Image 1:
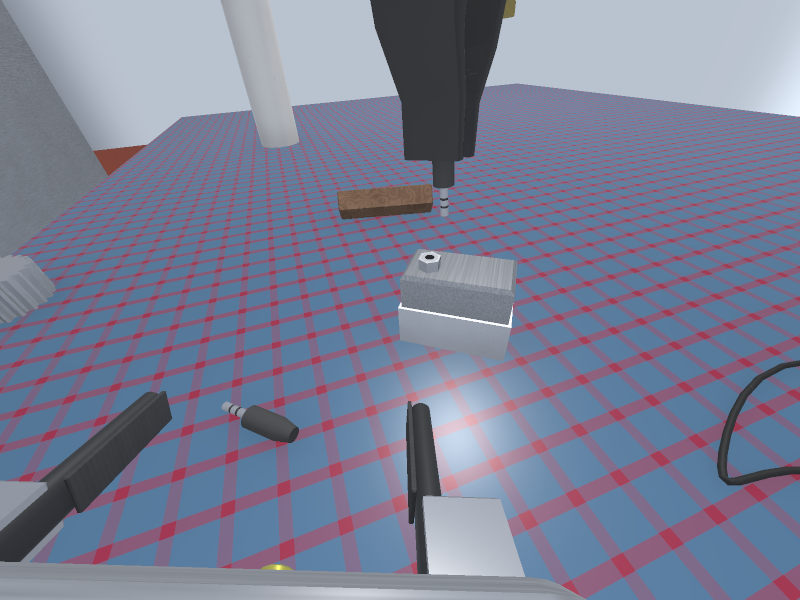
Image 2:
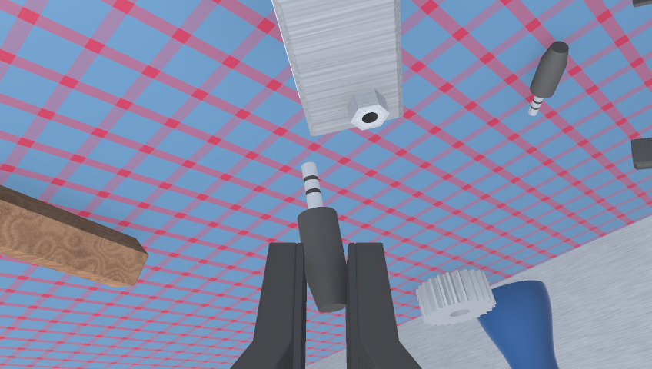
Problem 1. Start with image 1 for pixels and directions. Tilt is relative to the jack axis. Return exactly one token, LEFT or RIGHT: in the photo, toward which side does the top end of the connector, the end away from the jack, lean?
LEFT

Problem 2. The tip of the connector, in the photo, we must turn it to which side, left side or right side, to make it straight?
left

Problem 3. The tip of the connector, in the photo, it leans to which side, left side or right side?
right

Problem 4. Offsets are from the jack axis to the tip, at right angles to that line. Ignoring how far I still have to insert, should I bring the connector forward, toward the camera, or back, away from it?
I should bring it forward.

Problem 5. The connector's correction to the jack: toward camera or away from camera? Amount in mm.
Toward camera, 16.6 mm.

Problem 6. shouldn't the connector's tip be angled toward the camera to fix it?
no

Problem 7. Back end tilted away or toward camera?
away

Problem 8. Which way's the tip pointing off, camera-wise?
Toward the camera.

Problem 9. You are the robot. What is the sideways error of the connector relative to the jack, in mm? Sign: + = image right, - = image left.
+6.1 mm

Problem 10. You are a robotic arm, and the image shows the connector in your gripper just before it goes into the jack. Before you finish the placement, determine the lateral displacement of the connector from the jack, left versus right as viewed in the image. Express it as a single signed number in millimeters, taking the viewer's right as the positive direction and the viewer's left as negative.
+6.1 mm
